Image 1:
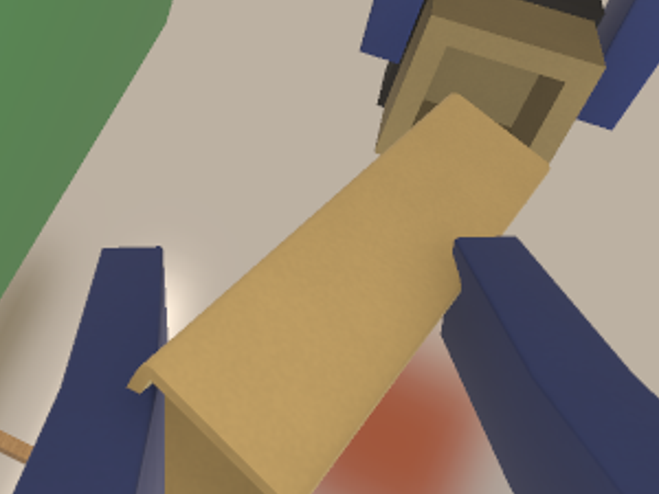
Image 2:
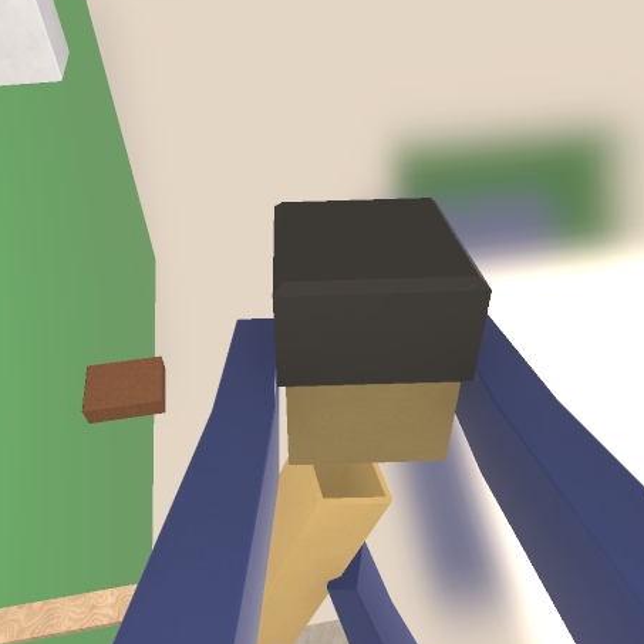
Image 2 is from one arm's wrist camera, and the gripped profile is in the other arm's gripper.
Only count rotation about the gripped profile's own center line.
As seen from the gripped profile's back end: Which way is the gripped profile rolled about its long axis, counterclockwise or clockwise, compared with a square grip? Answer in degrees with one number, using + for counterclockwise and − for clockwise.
-28.7
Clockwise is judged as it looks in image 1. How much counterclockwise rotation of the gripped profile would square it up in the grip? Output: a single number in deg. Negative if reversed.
28.7
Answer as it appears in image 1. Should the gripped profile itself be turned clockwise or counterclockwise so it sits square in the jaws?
Counterclockwise
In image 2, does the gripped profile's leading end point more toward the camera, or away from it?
Toward
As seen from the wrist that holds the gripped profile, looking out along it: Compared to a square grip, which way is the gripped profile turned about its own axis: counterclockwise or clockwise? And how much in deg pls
Clockwise, 28.7°
